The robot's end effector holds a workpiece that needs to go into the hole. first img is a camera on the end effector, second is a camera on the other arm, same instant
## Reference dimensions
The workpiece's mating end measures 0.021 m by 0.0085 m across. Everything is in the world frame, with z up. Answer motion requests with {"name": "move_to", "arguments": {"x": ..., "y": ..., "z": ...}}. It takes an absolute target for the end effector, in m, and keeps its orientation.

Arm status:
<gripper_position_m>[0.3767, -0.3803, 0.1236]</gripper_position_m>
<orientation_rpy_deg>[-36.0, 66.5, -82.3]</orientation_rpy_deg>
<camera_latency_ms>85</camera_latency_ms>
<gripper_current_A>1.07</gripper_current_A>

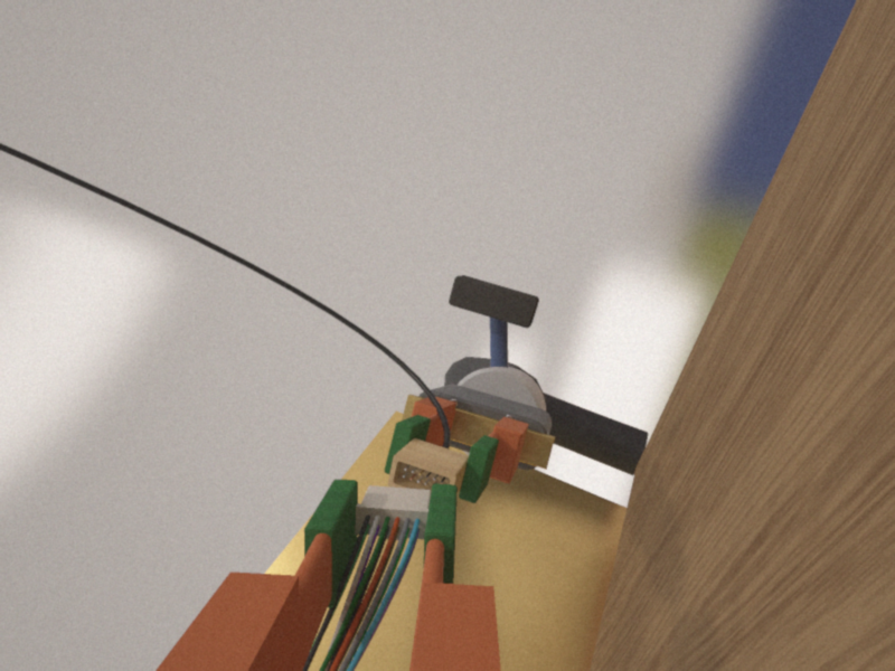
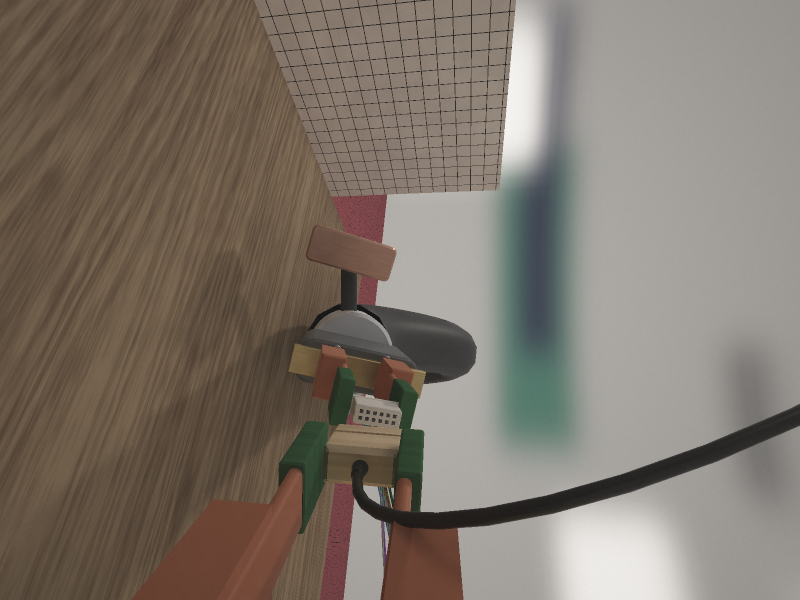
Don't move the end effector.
{"name": "move_to", "arguments": {"x": 0.3767, "y": -0.3803, "z": 0.1236}}

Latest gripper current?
1.07 A
